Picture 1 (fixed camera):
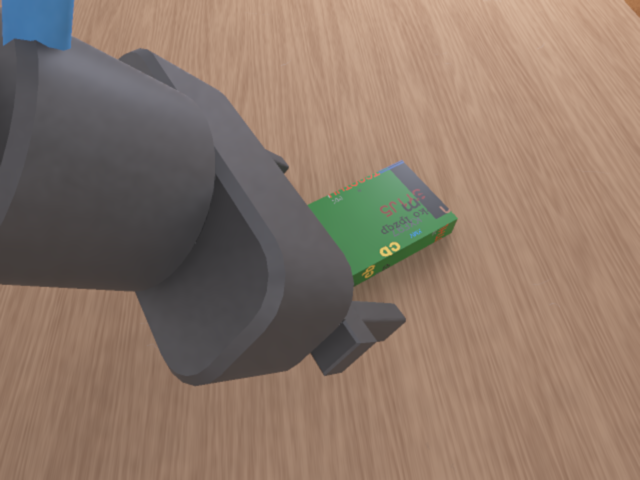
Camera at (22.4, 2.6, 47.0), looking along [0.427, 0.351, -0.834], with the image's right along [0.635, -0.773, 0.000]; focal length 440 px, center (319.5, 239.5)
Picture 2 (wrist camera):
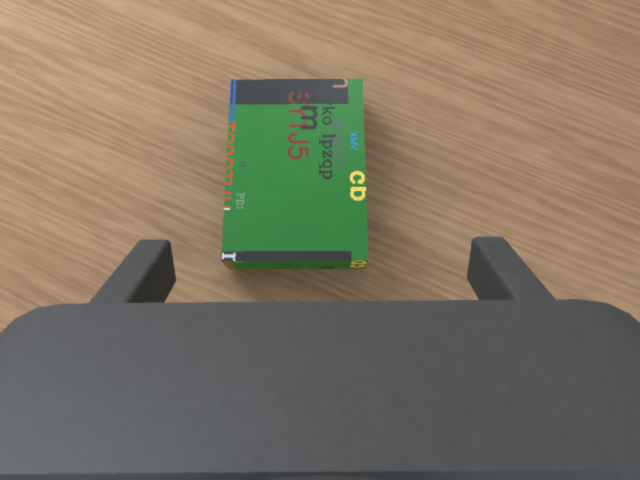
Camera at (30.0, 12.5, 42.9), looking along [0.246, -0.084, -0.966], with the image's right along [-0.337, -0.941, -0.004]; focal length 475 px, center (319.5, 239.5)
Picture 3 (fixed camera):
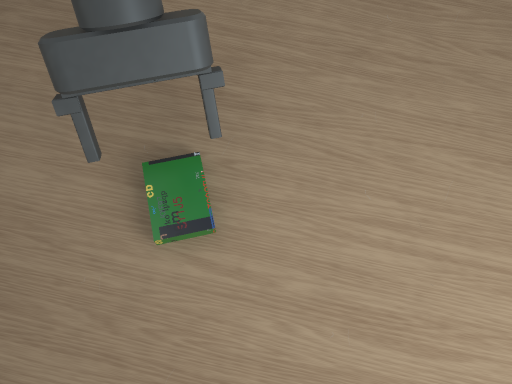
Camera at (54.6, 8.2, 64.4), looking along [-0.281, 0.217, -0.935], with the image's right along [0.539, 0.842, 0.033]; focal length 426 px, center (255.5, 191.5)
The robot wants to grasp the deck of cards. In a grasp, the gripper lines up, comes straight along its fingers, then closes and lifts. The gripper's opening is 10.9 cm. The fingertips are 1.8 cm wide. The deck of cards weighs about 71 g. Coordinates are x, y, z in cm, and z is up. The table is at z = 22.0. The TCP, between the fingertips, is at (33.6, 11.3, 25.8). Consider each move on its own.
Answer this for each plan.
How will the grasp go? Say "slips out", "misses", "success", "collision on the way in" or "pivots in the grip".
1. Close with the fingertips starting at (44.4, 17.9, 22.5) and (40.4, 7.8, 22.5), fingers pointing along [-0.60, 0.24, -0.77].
collision on the way in
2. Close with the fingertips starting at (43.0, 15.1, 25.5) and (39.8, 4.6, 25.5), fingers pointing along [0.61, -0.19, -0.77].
misses
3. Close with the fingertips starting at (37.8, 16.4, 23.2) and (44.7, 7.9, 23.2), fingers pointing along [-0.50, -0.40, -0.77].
slips out
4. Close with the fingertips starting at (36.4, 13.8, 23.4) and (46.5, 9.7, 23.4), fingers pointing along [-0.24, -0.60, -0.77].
collision on the way in
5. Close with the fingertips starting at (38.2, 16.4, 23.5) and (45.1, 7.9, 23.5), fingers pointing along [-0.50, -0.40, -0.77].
slips out
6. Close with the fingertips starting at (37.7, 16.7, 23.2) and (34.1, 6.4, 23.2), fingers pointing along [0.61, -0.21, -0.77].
success
